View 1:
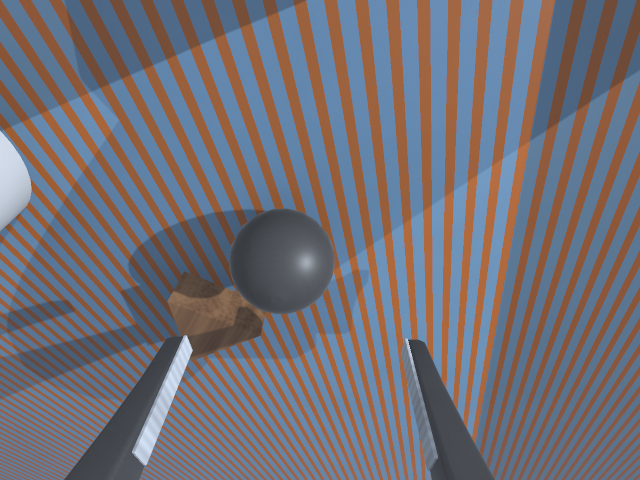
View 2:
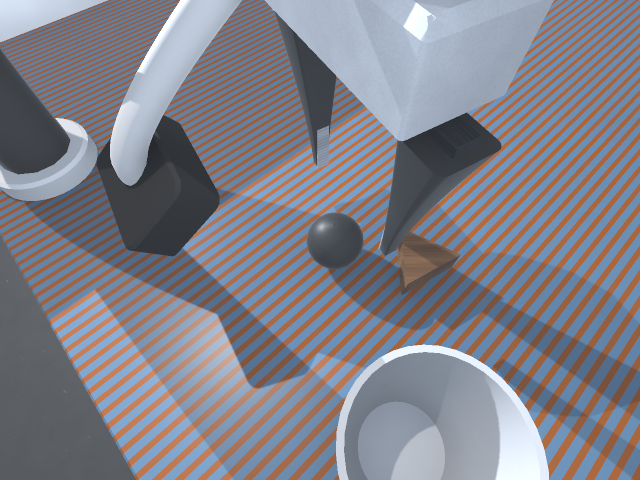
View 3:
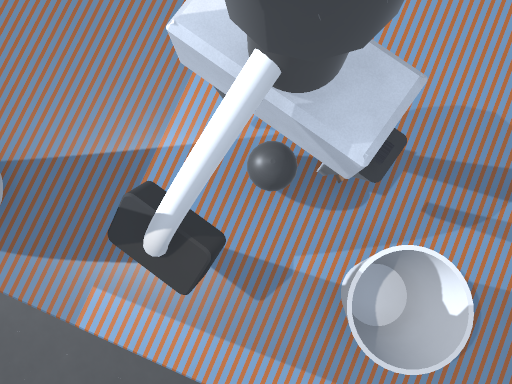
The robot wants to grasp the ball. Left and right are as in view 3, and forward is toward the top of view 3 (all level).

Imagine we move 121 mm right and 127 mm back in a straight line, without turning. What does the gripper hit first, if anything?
The cup
